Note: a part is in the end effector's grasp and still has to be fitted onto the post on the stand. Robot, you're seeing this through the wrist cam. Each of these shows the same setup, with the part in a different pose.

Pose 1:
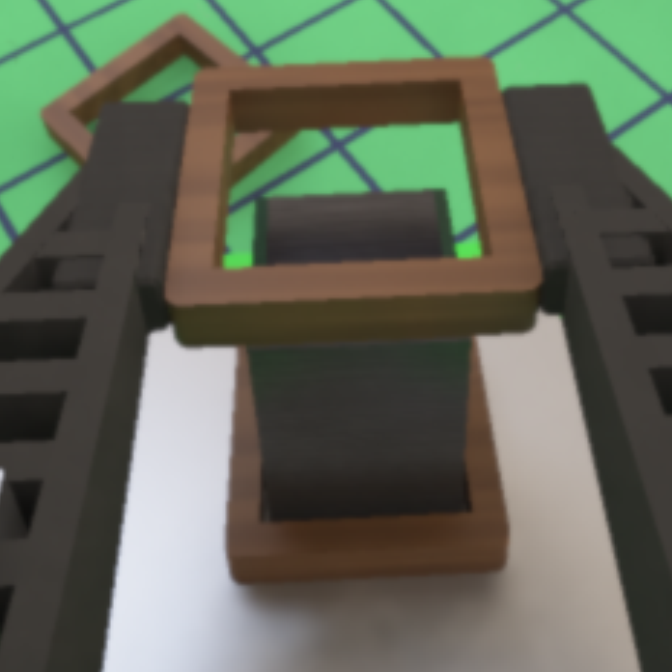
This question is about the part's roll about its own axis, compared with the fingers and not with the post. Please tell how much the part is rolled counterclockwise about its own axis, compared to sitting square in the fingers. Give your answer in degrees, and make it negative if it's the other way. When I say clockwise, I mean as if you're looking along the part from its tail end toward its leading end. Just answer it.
0
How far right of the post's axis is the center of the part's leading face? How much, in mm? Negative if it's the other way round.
-0.2
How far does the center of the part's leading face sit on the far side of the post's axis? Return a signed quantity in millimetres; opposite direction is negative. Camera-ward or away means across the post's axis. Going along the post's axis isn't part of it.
-2.6
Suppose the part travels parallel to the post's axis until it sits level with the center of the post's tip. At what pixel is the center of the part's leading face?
(352, 267)
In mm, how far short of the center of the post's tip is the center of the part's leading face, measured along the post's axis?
9.3 mm

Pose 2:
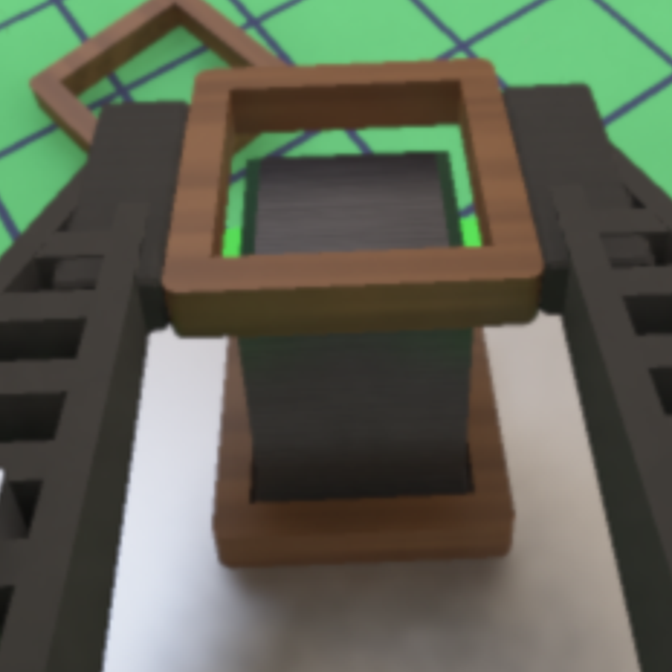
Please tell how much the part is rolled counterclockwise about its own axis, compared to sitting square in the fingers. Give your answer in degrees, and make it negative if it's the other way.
0
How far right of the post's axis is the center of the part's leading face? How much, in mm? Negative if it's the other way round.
0.0
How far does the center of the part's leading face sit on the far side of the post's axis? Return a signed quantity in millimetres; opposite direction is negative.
0.0
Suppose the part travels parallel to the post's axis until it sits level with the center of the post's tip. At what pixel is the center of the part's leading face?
(350, 214)
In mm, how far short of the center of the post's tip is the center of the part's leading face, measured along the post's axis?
1.0 mm

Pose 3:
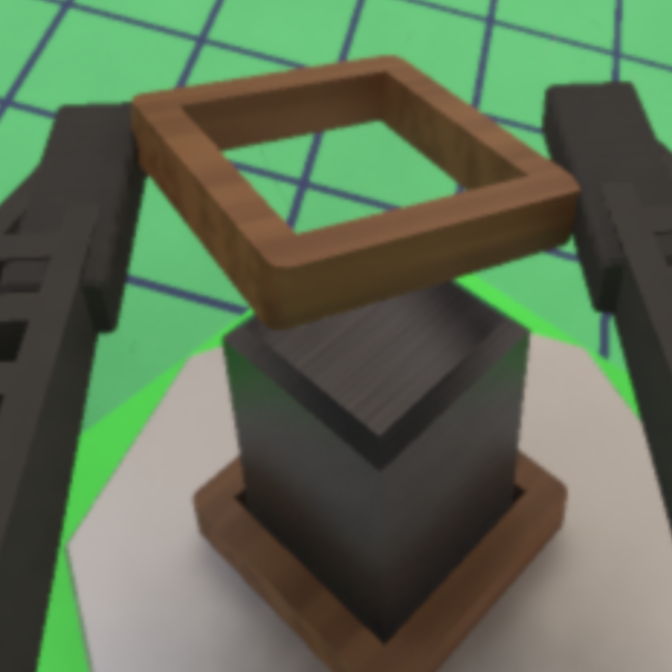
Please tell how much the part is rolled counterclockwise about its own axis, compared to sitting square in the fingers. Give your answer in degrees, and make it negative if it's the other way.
30
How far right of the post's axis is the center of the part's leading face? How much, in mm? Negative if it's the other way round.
-3.2
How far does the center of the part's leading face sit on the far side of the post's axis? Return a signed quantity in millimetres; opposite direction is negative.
6.4
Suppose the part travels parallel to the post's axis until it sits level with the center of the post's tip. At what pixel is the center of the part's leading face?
(346, 280)
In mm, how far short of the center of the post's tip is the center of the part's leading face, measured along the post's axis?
13.6 mm

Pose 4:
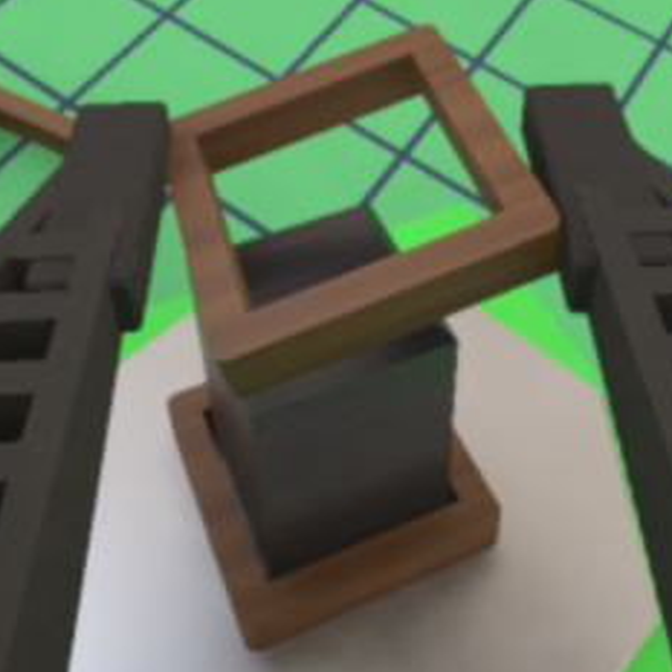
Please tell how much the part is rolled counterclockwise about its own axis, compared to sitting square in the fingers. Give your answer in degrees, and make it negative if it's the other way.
16
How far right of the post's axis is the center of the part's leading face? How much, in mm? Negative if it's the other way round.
4.6
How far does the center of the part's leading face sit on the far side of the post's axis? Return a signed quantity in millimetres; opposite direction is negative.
1.4
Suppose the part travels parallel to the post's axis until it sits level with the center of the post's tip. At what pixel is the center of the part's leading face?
(353, 276)
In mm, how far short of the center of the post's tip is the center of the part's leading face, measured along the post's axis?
10.9 mm

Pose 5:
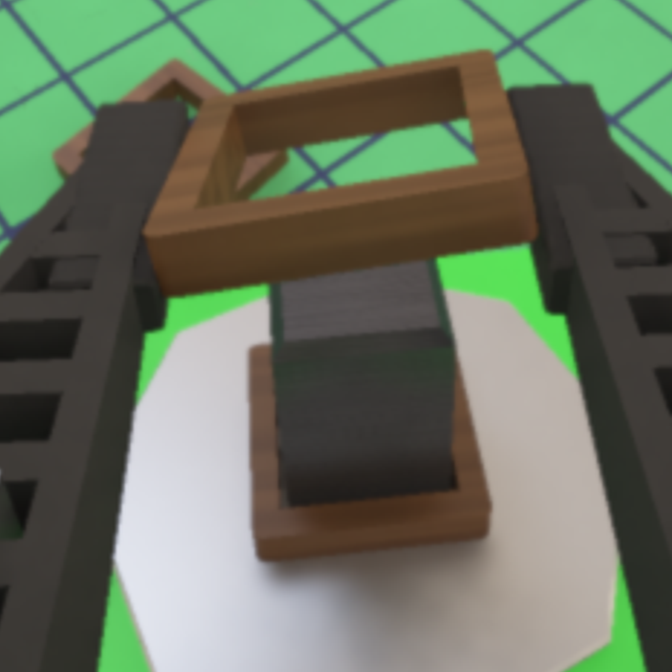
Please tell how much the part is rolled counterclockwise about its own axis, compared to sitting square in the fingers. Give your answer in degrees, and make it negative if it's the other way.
-3
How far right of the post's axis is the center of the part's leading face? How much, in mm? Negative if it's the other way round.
0.2
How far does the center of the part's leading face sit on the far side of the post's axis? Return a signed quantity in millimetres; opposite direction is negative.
-18.4
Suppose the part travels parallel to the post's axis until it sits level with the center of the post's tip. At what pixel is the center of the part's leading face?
(360, 381)
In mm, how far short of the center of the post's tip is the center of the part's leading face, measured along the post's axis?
33.4 mm
